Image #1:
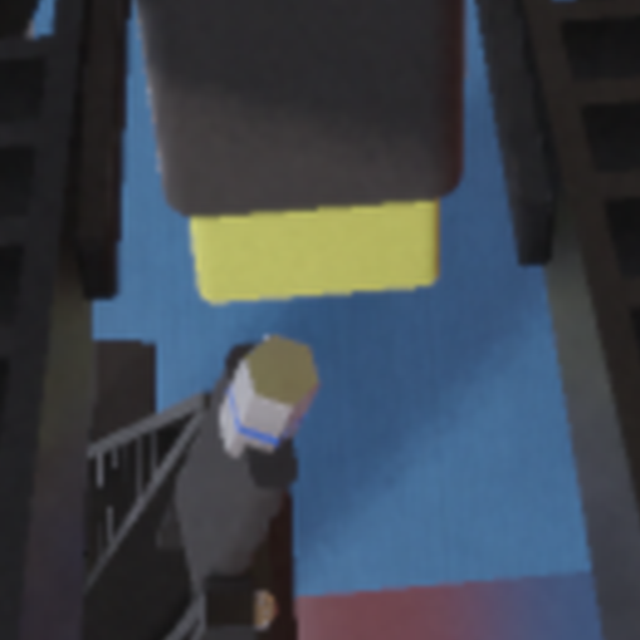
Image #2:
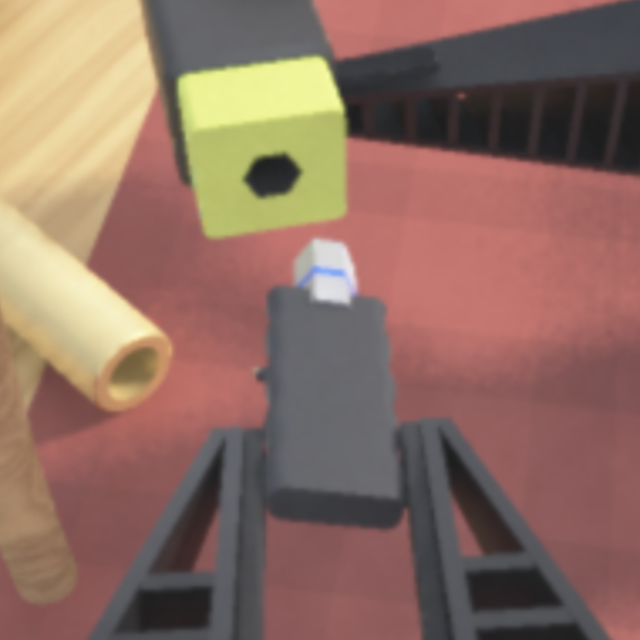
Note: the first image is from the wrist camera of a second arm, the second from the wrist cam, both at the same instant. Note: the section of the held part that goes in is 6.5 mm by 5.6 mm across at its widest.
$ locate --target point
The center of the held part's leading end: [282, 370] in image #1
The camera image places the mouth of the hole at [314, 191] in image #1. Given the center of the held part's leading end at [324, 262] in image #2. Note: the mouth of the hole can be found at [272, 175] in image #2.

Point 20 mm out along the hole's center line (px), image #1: [324, 350]
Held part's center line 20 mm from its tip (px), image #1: [238, 463]
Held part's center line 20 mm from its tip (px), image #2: [329, 370]
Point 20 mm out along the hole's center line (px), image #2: [308, 293]
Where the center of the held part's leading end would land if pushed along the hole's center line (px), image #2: [288, 150]
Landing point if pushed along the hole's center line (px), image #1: [268, 217]
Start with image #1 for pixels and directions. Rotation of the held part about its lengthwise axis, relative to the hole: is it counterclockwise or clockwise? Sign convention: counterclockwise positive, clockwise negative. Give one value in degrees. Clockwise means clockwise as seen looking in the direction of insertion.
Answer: -13
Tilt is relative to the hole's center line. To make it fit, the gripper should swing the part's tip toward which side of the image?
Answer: Left
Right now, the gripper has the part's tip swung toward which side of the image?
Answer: Right
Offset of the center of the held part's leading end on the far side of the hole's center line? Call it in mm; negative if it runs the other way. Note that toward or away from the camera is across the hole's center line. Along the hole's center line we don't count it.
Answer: -2.0
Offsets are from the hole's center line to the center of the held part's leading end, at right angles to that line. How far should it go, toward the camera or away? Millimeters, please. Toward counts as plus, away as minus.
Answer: -2.0 mm
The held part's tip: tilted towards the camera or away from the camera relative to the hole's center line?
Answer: Towards
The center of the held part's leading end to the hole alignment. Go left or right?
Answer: Right
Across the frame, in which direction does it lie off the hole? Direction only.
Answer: left
